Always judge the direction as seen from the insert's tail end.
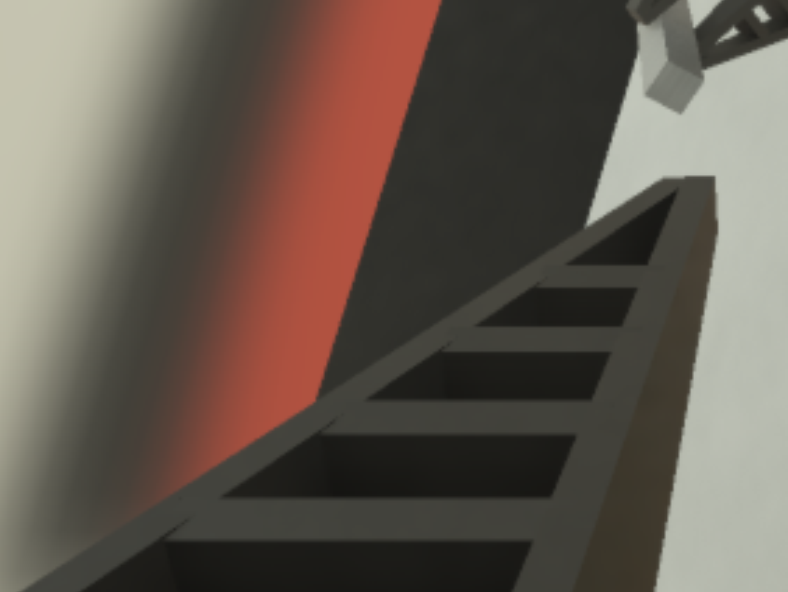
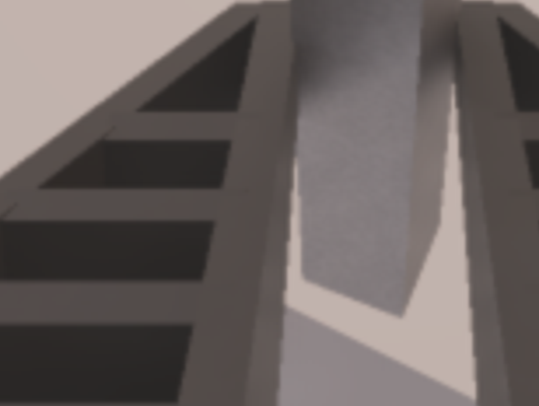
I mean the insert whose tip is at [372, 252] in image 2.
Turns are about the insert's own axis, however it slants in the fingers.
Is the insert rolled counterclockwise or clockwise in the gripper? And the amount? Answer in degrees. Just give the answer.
22° clockwise

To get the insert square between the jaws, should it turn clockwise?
no

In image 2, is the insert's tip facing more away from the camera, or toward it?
away
